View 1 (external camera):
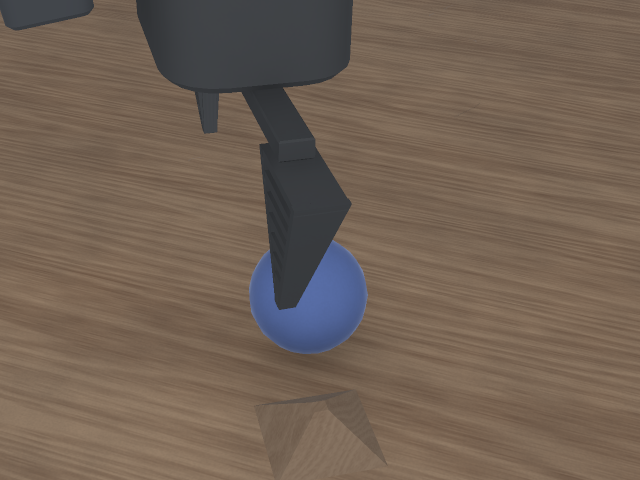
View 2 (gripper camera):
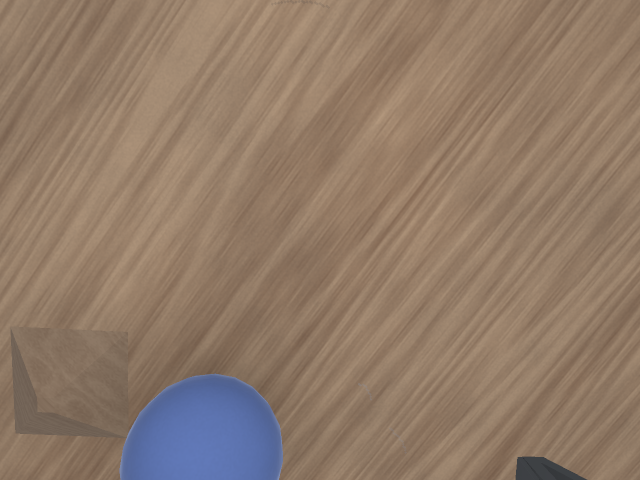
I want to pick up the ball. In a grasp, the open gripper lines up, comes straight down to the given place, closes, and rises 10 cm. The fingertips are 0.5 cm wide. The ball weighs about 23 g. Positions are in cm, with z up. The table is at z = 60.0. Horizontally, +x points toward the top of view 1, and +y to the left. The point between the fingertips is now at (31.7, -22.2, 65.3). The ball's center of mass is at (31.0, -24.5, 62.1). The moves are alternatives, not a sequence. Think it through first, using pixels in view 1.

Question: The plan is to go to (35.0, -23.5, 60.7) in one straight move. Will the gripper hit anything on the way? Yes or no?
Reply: Path of the gripper's tip: (241, 204) to (284, 258)
Height above the table: 5.3 cm to 0.7 cm
After 4.2 cm, a finger hits the ball at (321, 328).
Answer: Yes

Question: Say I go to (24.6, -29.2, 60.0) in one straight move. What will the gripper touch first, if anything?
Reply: Path of the gripper's tip: (241, 204) to (456, 476)
Height above the table: 5.3 cm to 0.0 cm
After 6.1 cm, a finger hits the ball at (299, 252).
Answer: The ball

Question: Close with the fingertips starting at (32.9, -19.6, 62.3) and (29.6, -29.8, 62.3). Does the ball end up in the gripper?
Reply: Open fingertips: (175, 254) and (465, 317)
Their height above the table: 2.3 cm
Way in: clear.
The fingers overlap it by 1.9 cm from their tips.
Width at the pads: 4.0 cm
Once gripped, the pads press on it about 10° from head-on.
Weight: about 23 g
Center of mass: (308, 294), 0.3 cm horizontally from the middle of where it's gripped
The pads can hold that.
Answer: Yes.

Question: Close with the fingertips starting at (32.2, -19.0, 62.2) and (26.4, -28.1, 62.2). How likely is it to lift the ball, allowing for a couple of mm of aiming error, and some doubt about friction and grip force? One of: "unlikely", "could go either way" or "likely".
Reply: Open fingertips: (156, 267) and (421, 381)
Their height above the table: 2.2 cm
Way in: clear.
The fingers overlap it by 1.2 cm from their tips.
They only catch its edge, so the first finger pushes it aside.
Answer: unlikely

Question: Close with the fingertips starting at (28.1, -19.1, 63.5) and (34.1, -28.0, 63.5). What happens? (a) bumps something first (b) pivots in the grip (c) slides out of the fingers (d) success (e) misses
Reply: Open fingertips: (137, 307) and (404, 213)
Their height above the table: 3.5 cm
Way in: clear.
The fingers overlap it by 0.6 cm from their tips.
They meet a corner or a slope.
That's too steep for friction to hold.
Answer: c

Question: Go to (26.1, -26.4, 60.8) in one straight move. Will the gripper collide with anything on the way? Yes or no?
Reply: Path of the gripper's tip: (241, 204) to (364, 418)
Height above the table: 5.3 cm to 0.8 cm
After 5.9 cm, a finger hits the ball at (291, 258).
Answer: Yes
